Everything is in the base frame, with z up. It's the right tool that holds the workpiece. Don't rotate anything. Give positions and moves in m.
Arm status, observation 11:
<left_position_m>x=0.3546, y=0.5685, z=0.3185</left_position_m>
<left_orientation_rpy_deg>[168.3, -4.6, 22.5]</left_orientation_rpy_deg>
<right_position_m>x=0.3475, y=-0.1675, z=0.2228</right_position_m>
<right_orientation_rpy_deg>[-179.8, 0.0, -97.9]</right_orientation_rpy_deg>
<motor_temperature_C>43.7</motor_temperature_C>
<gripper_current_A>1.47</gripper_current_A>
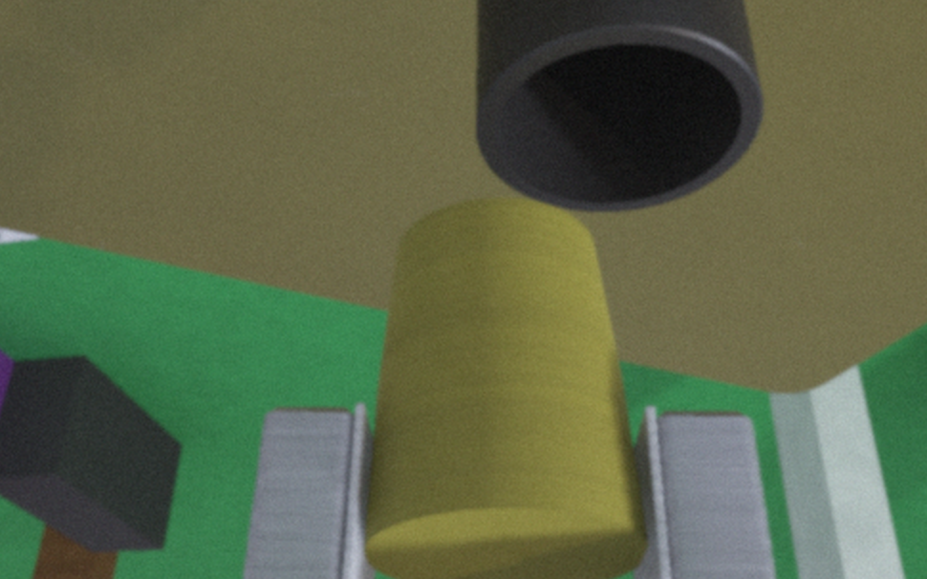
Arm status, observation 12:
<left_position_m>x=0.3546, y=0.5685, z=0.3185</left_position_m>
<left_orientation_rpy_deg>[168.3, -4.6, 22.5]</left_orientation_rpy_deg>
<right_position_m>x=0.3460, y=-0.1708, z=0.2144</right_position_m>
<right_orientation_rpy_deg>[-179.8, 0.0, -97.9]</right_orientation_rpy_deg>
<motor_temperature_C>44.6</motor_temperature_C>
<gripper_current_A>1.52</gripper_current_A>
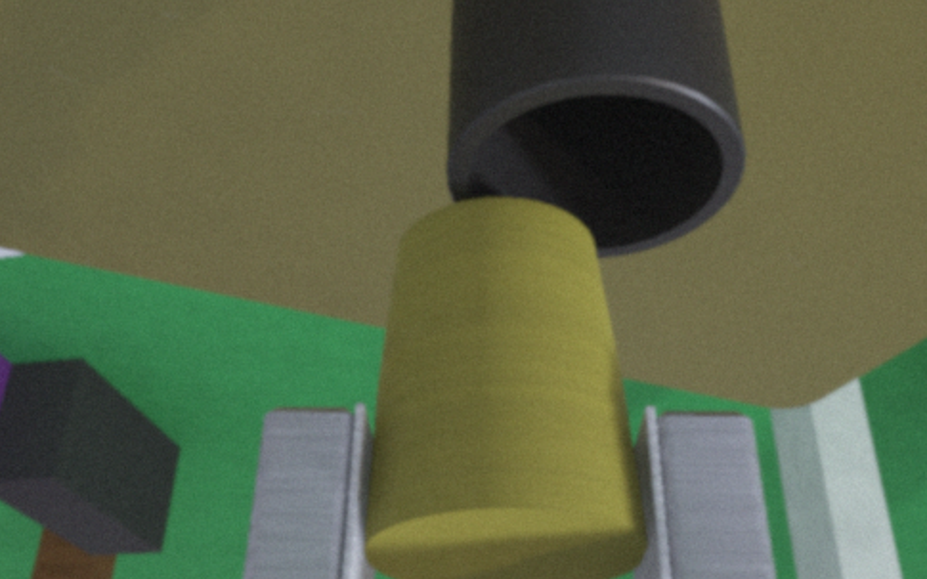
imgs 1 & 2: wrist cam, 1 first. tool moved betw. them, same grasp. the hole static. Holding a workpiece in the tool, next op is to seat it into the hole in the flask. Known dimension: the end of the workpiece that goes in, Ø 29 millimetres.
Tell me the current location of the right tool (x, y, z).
x=0.3460, y=-0.1708, z=0.2144
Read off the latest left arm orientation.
[168.3, -4.6, 22.5]
